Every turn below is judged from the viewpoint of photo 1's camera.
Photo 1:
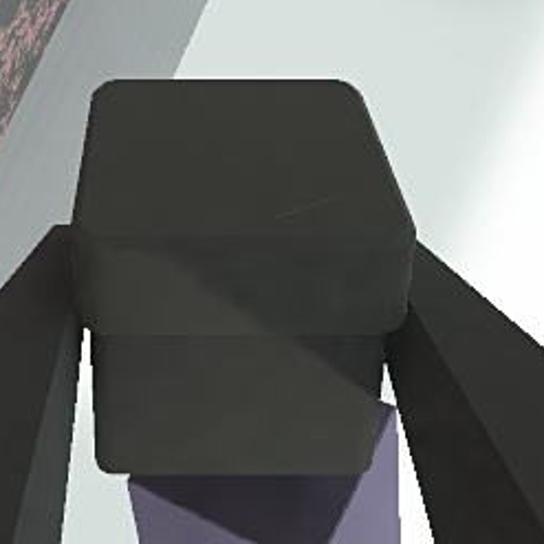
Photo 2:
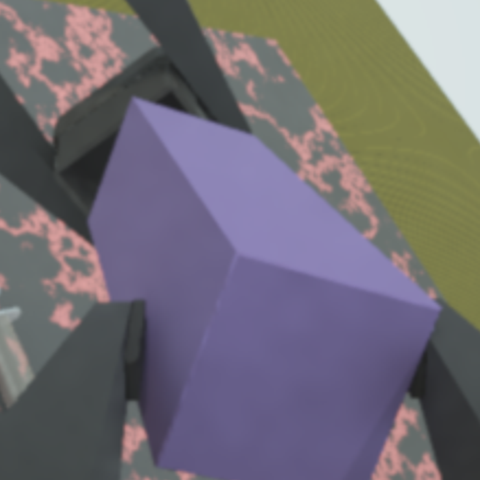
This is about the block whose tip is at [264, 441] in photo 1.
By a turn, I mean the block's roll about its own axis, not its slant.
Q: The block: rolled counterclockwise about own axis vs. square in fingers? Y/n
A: yes
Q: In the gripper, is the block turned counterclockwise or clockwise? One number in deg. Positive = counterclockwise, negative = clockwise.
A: 21
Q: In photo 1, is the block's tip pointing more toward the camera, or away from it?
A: toward
